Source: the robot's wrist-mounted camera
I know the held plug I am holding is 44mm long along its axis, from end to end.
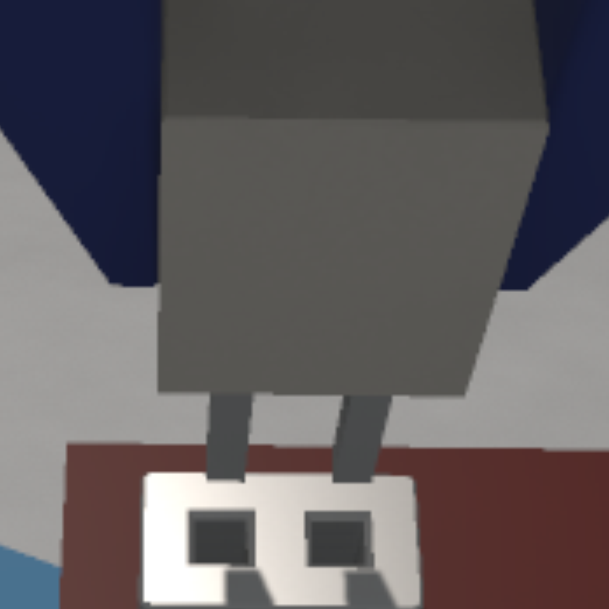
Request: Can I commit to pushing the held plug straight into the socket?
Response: Yes. It's lined up and straight, so slide it straight in.
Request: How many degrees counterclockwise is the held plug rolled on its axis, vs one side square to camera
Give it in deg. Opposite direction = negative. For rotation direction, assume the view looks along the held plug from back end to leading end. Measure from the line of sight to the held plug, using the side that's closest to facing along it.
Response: 8
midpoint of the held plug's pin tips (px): x=288, y=467
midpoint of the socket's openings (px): x=280, y=538
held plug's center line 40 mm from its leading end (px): x=344, y=99
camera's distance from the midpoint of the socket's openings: 14.7 cm
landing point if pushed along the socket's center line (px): x=278, y=534
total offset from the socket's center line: 0.5 mm
